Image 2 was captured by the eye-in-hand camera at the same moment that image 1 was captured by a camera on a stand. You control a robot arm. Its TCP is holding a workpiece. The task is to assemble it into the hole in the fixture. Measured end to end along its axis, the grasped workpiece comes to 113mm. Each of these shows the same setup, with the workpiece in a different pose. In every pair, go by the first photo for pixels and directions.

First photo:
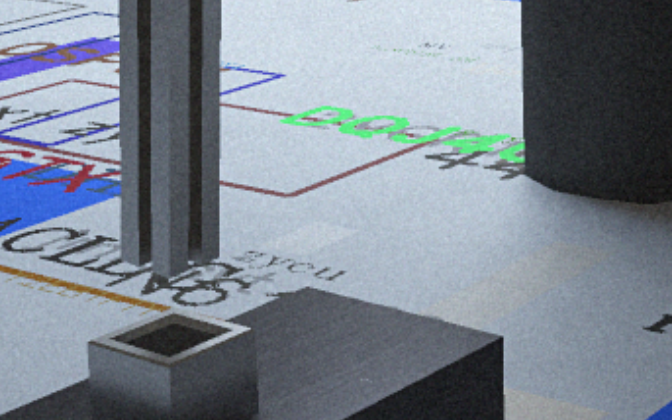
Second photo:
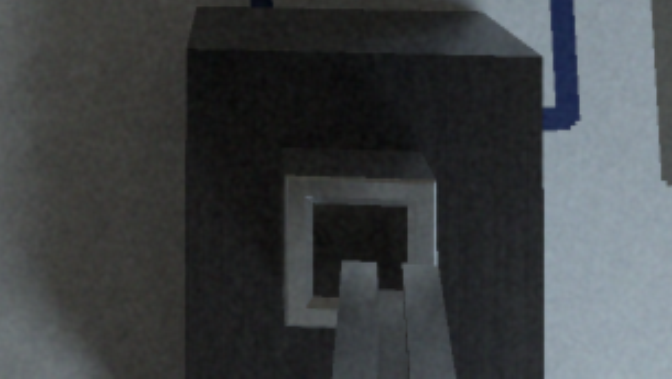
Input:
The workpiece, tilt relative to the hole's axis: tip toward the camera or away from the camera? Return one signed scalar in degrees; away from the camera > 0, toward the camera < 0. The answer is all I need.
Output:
5
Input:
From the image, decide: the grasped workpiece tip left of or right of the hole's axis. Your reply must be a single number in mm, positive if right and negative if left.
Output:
0
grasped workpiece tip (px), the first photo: (170, 258)

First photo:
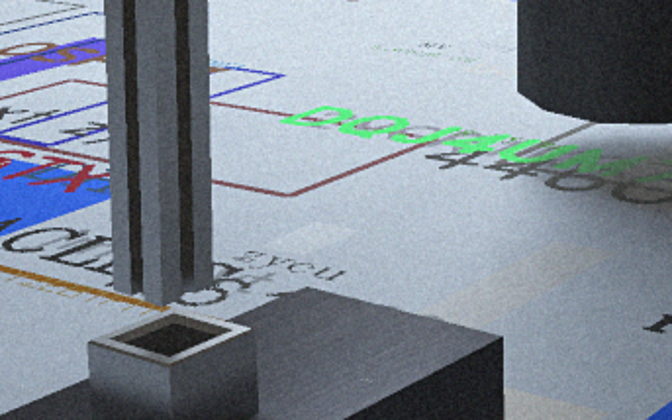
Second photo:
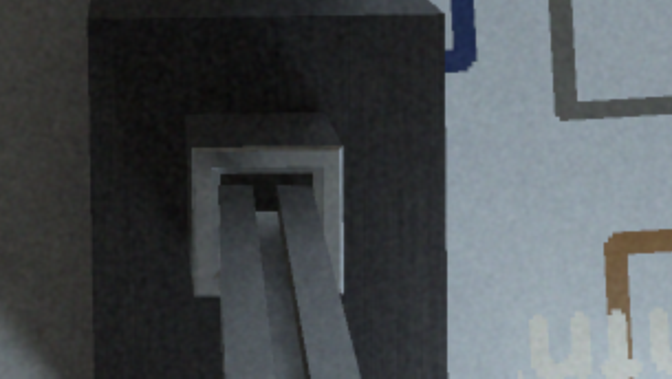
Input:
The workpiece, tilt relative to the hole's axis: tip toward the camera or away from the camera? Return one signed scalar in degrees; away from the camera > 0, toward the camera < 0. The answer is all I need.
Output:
3
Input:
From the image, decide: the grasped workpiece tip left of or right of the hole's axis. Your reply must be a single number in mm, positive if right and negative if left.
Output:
-1
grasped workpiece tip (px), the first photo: (163, 287)

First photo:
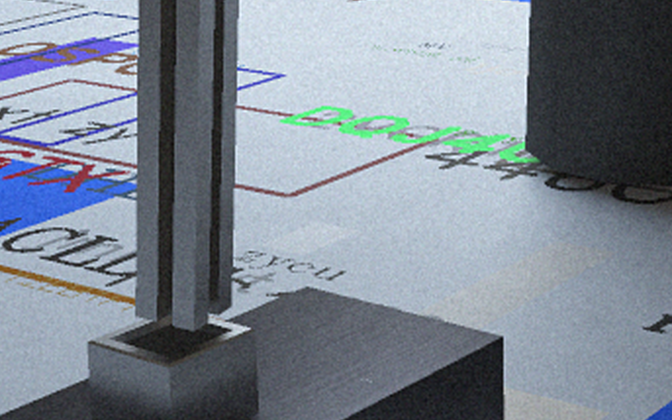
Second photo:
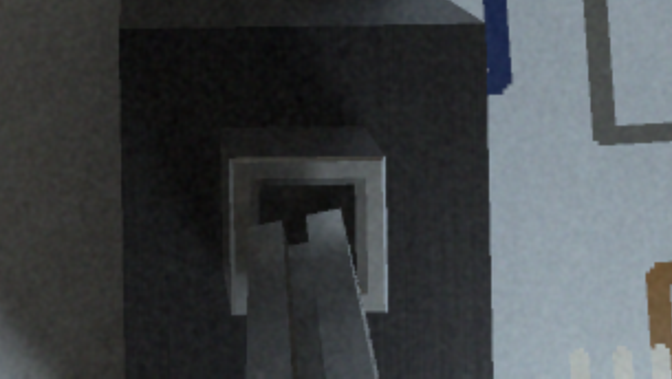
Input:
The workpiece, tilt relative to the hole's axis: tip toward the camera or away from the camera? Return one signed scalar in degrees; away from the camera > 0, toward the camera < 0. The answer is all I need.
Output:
4
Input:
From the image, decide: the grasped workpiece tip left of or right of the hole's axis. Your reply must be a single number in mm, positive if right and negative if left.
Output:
2
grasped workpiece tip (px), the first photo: (184, 311)
